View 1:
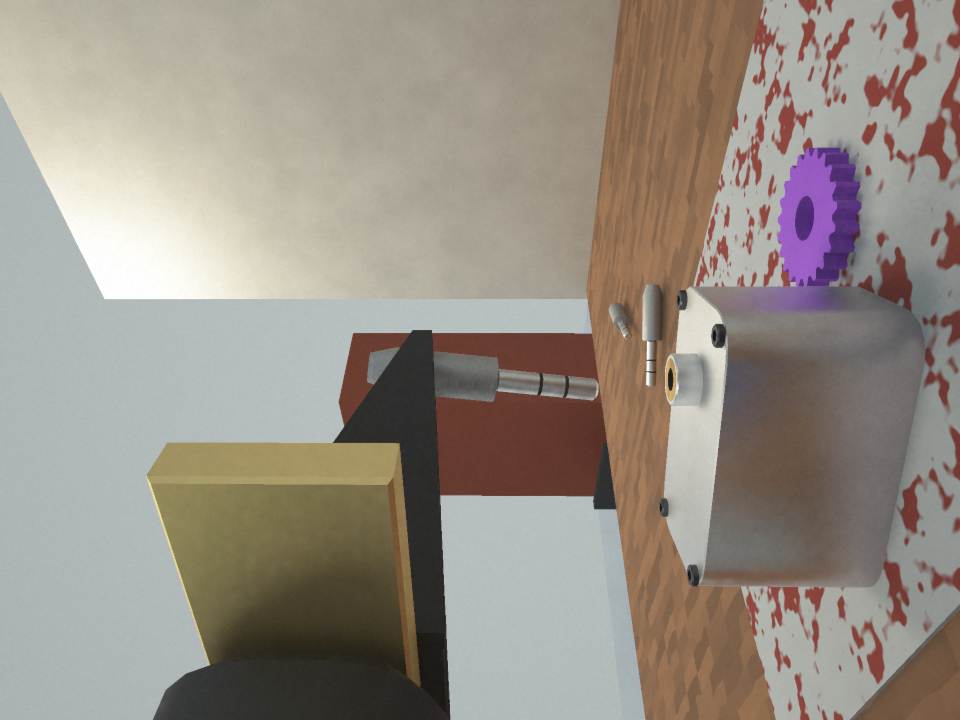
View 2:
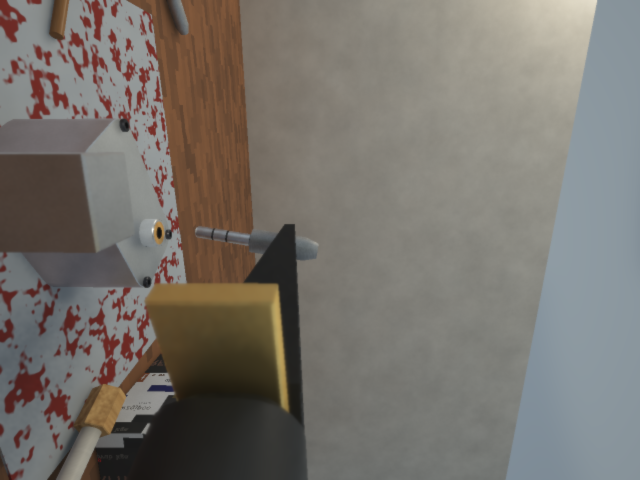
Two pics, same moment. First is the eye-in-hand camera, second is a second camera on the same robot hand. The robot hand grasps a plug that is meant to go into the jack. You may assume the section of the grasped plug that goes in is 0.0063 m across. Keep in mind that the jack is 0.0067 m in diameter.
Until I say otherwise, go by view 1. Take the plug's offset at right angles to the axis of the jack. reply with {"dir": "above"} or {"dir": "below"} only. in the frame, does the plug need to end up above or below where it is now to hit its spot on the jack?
{"dir": "above"}
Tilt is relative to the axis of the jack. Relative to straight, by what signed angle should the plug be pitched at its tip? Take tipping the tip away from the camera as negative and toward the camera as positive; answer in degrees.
+7.7°
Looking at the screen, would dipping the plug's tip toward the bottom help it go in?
No
